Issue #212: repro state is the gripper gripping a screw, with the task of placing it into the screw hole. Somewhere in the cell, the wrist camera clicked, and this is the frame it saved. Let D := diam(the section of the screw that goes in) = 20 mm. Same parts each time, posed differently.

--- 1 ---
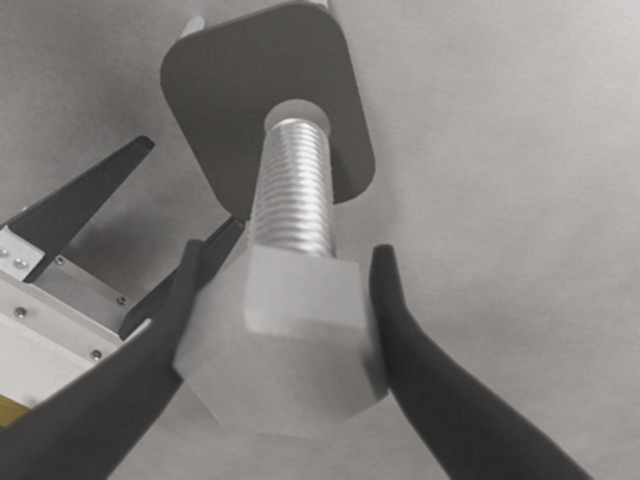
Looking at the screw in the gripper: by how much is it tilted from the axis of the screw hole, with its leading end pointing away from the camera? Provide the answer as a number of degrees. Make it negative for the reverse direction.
0
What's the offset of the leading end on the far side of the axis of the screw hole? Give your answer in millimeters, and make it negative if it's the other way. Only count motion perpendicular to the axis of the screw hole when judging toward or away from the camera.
0.0

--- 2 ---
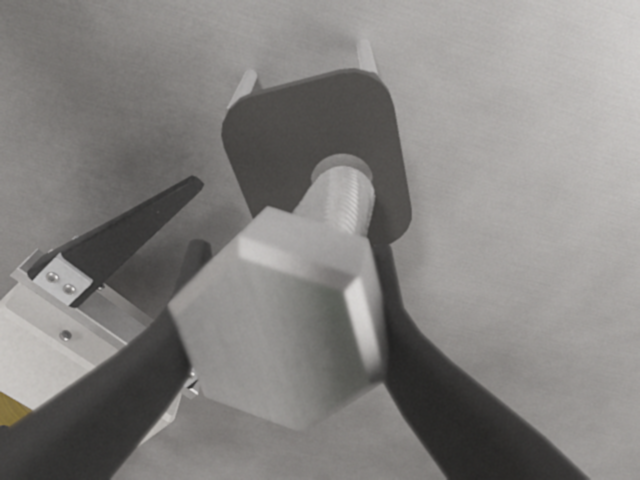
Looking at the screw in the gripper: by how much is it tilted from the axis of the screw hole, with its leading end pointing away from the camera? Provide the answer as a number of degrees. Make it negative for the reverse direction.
+15
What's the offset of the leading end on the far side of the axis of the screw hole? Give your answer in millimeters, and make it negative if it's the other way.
-3.1

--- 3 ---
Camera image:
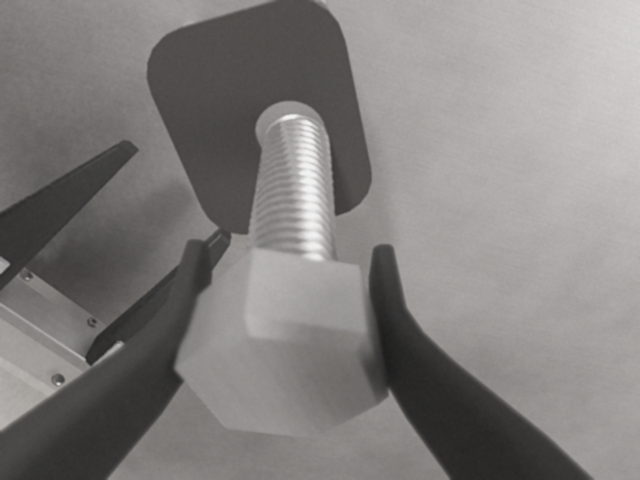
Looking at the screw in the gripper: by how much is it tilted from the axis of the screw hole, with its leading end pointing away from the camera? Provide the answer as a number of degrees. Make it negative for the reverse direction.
-7
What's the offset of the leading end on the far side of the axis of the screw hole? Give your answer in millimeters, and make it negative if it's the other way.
+1.3
